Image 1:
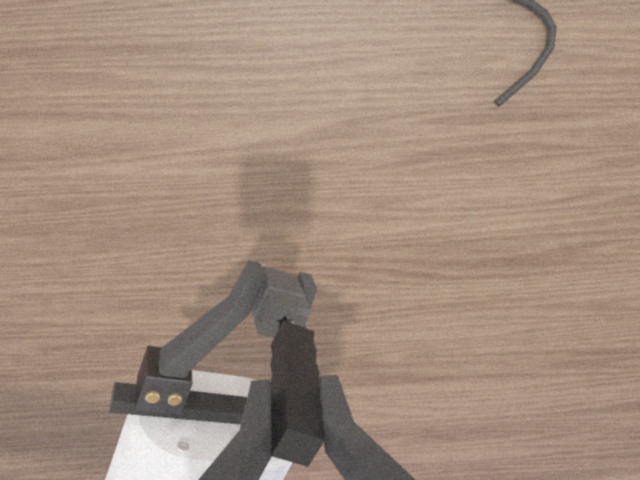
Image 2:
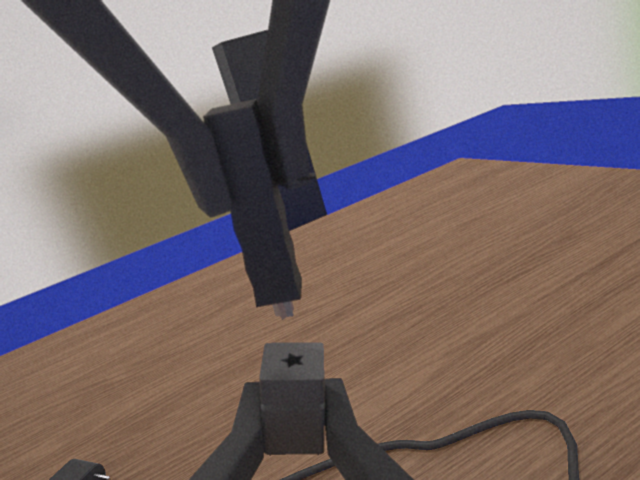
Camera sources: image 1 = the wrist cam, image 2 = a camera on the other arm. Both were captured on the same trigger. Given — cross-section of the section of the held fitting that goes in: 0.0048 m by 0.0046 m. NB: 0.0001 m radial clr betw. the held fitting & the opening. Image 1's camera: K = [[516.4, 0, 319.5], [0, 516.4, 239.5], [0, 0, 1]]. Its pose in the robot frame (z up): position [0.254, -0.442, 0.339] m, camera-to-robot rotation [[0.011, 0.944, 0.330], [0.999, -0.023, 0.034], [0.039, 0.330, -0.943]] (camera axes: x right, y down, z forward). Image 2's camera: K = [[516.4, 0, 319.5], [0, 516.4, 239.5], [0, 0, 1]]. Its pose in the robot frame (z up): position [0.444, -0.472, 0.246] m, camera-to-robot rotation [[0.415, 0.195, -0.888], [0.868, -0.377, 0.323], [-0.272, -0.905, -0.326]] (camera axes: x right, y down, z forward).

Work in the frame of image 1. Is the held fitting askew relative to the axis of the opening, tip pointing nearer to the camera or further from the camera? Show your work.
If it were straight, the held fitting would be seen about 40° from end-on
It's seen about 34° from end-on
Its tail end leans 40 - 34 = 6° nearer to the camera, so its tip points further from the camera
So: Further

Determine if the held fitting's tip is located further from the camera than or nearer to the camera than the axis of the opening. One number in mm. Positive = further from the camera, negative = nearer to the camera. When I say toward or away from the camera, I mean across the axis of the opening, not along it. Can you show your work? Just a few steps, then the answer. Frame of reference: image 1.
Image 1: tip at (291, 326), opening at (284, 322)
Image 2: tip at (285, 314), opening at (292, 360)
Let g be the gap along the axis, d the offset away from image 1's camera, and s the offset to the right in image 1
s ≈ 1.9 mm
In image 1 it looks 2.1 mm out along the axis: 0.63 g + 0.77 d - 0.01 s = 2.1
In image 2 it looks 10.7 mm out along the axis: 0.8 g - 0.48 d + 0.35 s = 10.7
Solving: g = 9.5 mm, d = -5.0 mm
So: -5.0

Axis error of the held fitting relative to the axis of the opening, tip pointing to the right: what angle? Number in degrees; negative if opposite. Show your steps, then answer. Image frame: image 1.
Tip at (291, 326)
30 mm back along its center line: (295, 390)
If it were straight, that would be at (314, 395)
The difference has a component of 17.5 px to the left
At about 3.75 px/mm, that's 17.5 / 3.75 = 4.7 mm
Its tail end leans asin(4.7 / 30) = 9° that way, so its tip points to the right
So: 9

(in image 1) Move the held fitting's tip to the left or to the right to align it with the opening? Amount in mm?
1.9 mm left
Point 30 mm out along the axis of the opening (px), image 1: (304, 385)
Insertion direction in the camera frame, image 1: [-0.25, -0.47, 0.84]
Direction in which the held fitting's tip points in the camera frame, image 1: [-0.08, -0.42, 0.90]
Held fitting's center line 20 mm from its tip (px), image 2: (265, 239)
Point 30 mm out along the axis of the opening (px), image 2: (289, 244)
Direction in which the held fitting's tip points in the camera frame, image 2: [0.20, 0.90, 0.40]
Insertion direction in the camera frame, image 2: [0.00, 0.92, 0.40]
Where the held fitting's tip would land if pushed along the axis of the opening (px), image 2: (286, 347)
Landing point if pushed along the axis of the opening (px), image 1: (285, 309)
